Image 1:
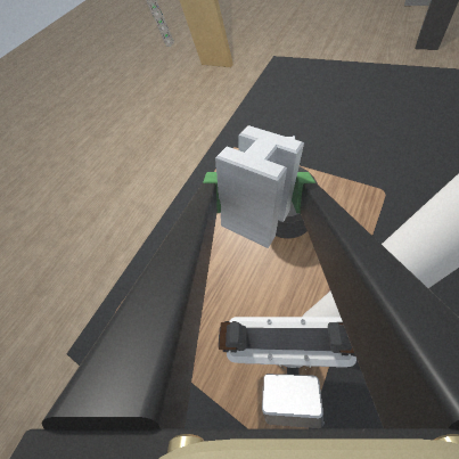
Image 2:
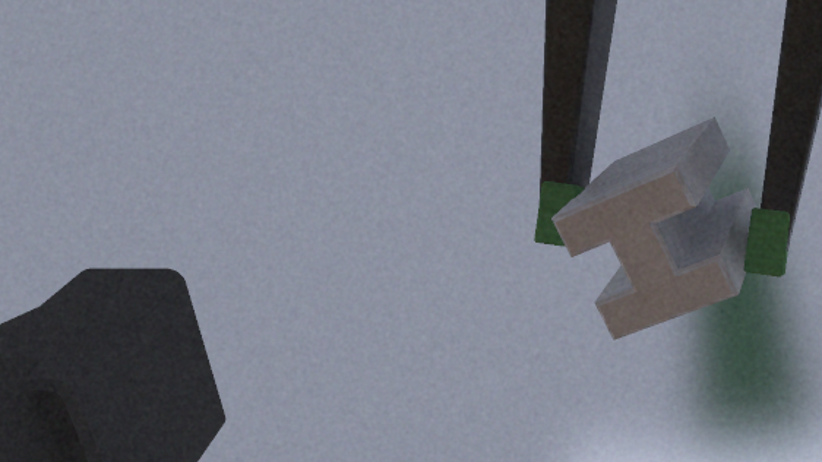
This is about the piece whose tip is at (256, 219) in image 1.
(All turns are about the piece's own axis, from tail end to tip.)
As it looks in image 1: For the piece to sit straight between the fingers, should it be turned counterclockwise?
Yes
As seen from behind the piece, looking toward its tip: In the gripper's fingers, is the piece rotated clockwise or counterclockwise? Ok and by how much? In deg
Clockwise, 30 degrees
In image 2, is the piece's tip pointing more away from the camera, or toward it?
Toward
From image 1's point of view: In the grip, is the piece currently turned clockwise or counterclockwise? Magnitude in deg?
Clockwise, 30 degrees
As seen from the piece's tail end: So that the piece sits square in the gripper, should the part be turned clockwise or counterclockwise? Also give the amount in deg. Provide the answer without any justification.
Counterclockwise, 30 degrees
